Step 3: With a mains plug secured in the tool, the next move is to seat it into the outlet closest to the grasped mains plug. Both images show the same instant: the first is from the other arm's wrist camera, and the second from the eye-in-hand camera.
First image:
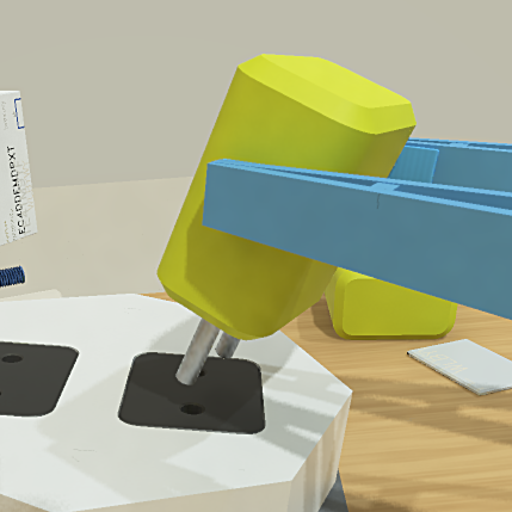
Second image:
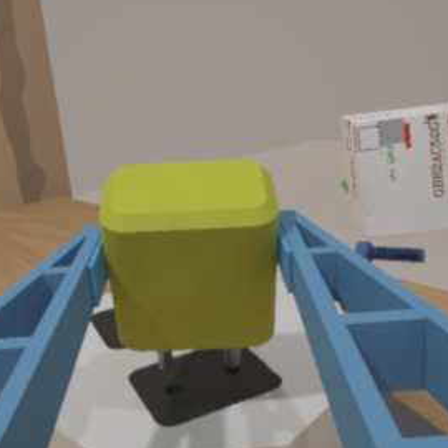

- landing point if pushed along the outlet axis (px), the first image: (202,392)
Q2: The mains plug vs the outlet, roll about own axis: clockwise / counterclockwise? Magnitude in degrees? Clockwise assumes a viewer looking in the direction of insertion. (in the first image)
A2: clockwise, 25°
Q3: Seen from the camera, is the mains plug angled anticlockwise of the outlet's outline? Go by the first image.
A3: No
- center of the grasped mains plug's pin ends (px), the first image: (204,366)
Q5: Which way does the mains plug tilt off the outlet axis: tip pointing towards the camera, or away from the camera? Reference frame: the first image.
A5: away
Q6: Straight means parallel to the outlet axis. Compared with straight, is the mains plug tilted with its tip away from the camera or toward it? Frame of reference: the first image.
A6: It's tilted with its tip away from the camera.
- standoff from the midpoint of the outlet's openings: 6.4 mm
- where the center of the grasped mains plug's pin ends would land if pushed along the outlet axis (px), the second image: (201,383)
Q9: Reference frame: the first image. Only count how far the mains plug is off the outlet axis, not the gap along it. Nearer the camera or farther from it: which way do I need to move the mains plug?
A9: Farther from it.
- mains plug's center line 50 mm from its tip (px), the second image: (190,226)
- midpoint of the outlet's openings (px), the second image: (203,378)
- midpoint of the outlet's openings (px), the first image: (193,389)
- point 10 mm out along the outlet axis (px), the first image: (197,348)
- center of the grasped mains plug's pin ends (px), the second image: (199,363)
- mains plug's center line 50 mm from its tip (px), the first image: (309,147)
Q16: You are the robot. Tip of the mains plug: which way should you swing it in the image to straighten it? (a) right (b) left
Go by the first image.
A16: a
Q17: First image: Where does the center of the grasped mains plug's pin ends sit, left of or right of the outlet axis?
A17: right
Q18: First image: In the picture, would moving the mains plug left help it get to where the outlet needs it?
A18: Yes
